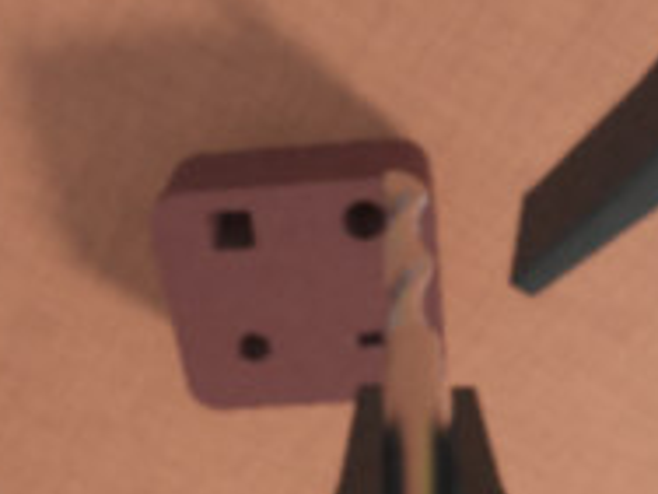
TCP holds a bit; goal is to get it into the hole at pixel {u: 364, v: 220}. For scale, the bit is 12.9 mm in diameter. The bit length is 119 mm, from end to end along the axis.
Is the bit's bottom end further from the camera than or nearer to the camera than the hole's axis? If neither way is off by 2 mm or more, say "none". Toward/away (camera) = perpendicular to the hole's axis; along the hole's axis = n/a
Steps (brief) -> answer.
Leading end at (404, 183), hole at (364, 220)
Gap along the axis ≈ 3.2 mm
Pushed straight in, it lands at (404, 178)
Its miss has a component of 42.6 px nearer to the camera
Scale that way ≈ 3.13 px/mm
Offset = 42.6 / 3.13 = 13.6 mm
Final answer: nearer
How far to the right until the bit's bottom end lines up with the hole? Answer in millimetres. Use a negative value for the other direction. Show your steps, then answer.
Leading end at (404, 183), hole at (364, 220)
Gap along the axis ≈ 3.2 mm
Pushed straight in, it lands at (404, 178)
Its miss has a component of 39.5 px to the right
Scale that way ≈ 3.46 px/mm
Offset = 39.5 / 3.46 = 11.4 mm
Final answer: -11.4
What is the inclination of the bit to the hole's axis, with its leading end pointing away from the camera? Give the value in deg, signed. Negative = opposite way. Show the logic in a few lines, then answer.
Leading end at (404, 183)
50 mm back along its center line: (409, 297)
If it were straight, that would be at (407, 271)
The difference has a component of 26.6 px further from the camera
At about 3.66 px/mm, that's 26.6 / 3.66 = 7.3 mm
Its rear end leans asin(7.3 / 50) = 8° that way, so its leading end points nearer to the camera
Final answer: -8
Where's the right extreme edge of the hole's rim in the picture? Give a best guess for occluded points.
(387, 220)
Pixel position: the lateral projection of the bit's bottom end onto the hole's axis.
(364, 225)
